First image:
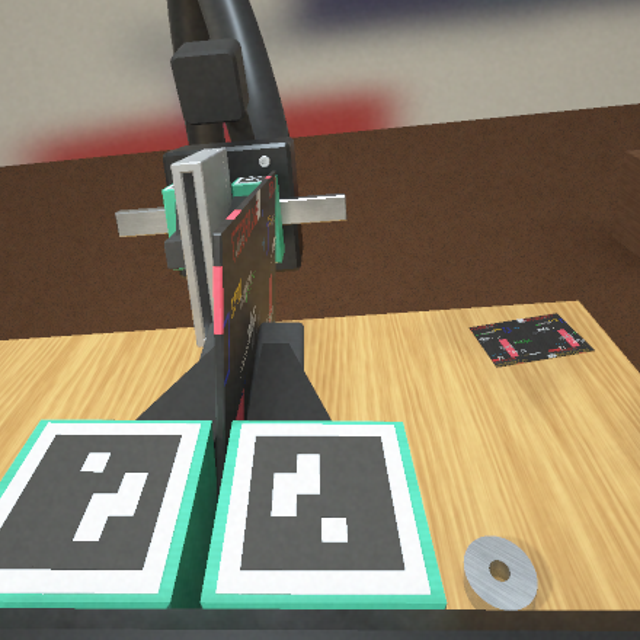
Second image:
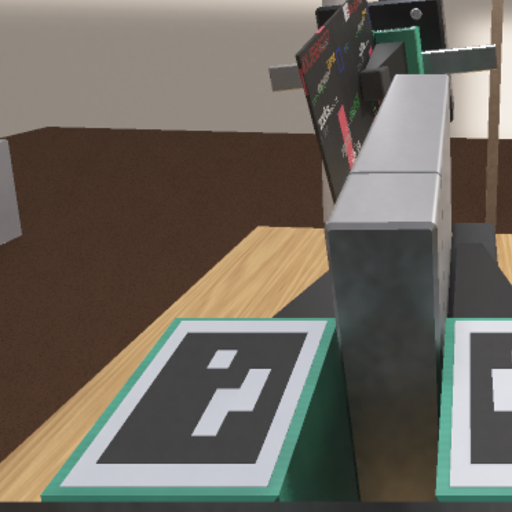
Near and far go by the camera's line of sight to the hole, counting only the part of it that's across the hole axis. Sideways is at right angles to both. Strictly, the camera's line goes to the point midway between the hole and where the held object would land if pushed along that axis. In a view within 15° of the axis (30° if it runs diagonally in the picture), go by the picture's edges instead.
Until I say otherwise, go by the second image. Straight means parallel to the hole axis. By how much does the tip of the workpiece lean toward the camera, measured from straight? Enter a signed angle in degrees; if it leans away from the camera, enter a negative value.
-3.6°
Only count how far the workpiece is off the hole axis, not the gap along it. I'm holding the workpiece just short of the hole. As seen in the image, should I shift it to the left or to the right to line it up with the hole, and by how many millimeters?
To the right, 26 mm
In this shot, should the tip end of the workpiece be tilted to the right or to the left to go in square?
It should be tilted to the left.
